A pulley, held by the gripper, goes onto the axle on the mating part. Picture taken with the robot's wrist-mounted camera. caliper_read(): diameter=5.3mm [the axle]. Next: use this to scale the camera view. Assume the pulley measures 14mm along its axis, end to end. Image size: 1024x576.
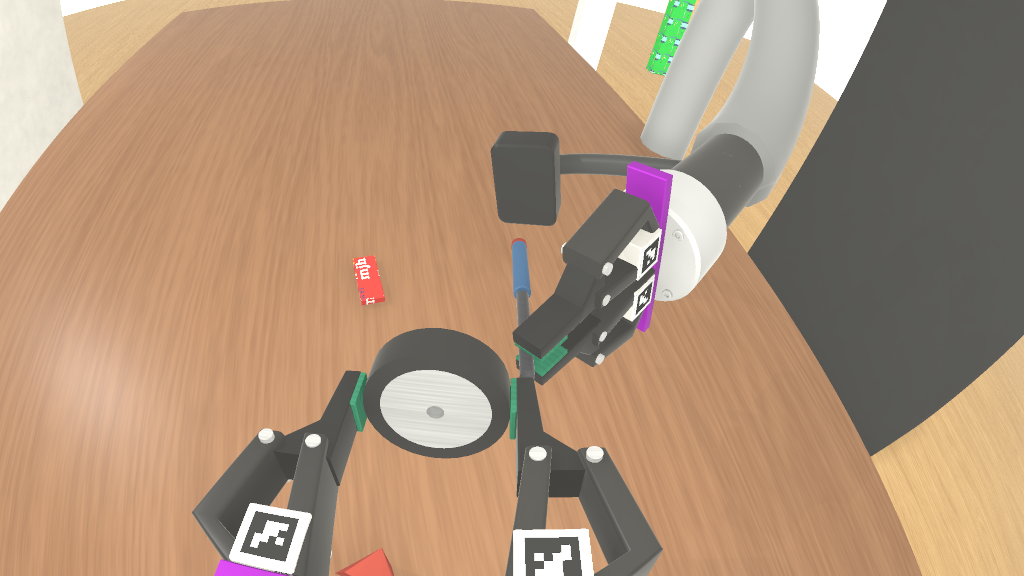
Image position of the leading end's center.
(440, 382)

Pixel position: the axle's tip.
(527, 379)

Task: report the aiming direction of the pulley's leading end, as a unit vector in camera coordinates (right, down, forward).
[0.00, -0.51, 0.86]

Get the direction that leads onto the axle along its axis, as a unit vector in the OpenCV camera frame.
[-0.01, -0.51, 0.86]

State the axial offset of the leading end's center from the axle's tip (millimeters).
2.6 mm

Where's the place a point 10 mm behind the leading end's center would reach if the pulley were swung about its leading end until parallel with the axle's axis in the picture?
(437, 403)

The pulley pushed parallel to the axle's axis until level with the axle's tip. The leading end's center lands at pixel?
(441, 377)
